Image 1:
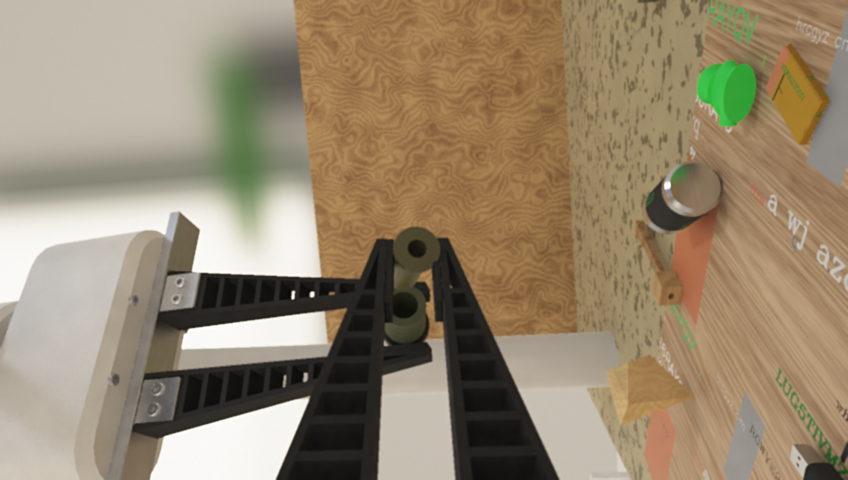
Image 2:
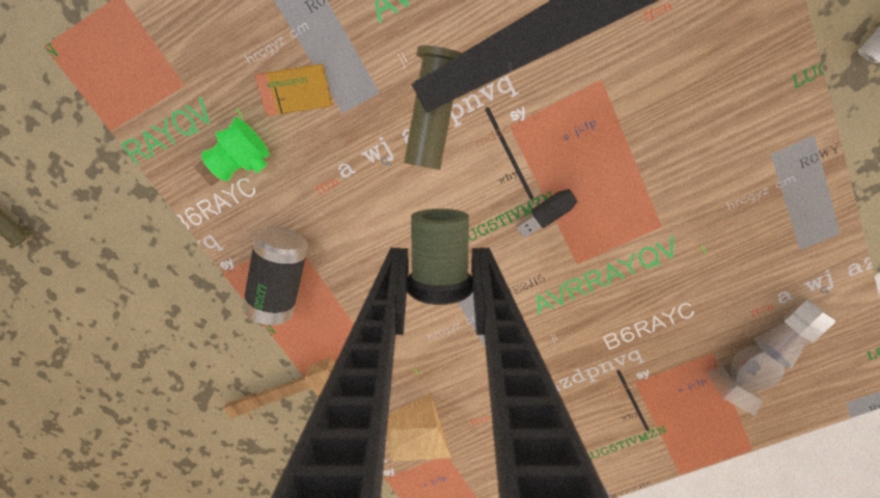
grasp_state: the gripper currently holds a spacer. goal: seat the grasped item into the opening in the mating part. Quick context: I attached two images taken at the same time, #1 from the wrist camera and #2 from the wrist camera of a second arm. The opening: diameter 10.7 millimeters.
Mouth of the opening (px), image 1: [403, 305]
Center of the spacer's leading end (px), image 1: [402, 275]
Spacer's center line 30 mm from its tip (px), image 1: [416, 249]
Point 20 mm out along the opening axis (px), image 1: [402, 281]
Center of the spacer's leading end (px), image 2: [422, 166]
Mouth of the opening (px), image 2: [439, 215]
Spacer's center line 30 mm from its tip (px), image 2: [442, 56]
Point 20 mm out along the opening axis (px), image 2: [440, 145]
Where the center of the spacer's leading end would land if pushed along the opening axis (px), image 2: [422, 215]
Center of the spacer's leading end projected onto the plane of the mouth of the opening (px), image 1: [403, 292]
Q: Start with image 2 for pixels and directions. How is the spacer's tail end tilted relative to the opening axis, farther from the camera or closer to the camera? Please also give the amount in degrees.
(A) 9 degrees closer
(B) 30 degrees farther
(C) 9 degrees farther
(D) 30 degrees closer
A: C
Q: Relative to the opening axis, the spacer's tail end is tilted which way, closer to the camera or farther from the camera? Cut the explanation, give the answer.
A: Farther
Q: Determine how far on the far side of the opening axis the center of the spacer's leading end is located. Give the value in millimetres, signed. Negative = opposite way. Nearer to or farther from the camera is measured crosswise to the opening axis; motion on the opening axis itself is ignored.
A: 0
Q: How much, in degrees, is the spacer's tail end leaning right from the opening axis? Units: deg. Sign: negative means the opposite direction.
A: 11
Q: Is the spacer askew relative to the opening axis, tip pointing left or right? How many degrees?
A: Left, 11 degrees
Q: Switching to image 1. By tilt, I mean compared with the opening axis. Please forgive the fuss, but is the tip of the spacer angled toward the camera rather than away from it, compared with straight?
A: No
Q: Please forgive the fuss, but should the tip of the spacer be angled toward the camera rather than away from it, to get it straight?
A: Yes
